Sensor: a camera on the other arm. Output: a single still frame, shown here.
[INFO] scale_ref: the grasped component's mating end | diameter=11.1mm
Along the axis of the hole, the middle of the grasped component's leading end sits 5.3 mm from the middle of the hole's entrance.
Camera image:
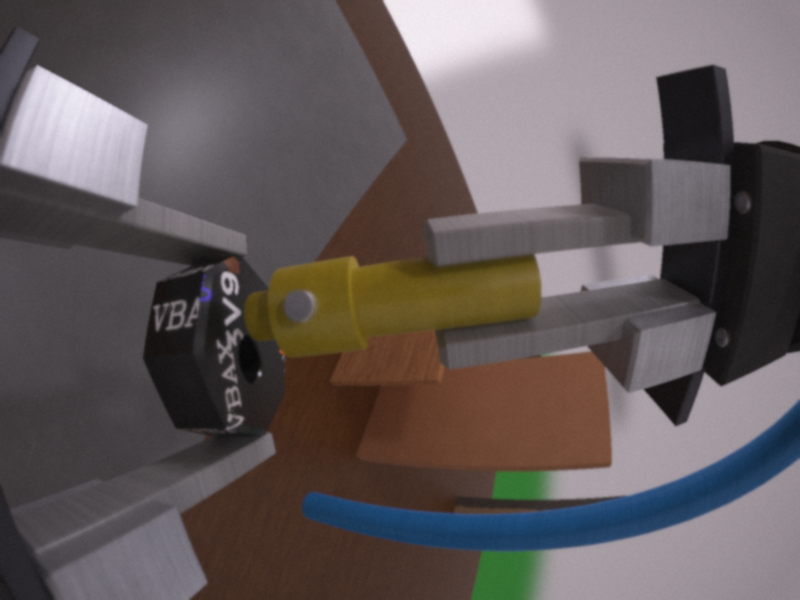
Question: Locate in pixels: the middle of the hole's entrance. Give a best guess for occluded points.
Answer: [250, 359]
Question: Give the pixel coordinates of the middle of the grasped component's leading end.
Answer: [255, 317]
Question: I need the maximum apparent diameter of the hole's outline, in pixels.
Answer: 47
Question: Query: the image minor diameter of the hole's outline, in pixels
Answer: 21
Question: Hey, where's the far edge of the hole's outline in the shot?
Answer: [260, 356]
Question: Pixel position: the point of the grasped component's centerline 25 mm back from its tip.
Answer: [362, 302]
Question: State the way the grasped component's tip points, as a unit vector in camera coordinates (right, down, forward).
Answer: [-0.99, 0.14, 0.06]
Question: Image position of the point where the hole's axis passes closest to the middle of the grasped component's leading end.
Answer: [269, 357]
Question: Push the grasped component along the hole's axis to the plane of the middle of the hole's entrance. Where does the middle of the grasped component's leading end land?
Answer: [236, 320]
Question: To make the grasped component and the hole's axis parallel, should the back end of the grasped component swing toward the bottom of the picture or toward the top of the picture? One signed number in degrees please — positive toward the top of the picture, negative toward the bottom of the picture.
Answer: 1
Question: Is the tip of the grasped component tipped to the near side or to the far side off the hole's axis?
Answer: Far side
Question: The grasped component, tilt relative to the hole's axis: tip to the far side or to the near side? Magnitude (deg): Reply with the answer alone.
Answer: 2° to the far side
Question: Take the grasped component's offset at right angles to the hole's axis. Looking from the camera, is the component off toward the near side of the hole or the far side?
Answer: Near side
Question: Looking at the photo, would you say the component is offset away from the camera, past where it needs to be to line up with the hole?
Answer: No
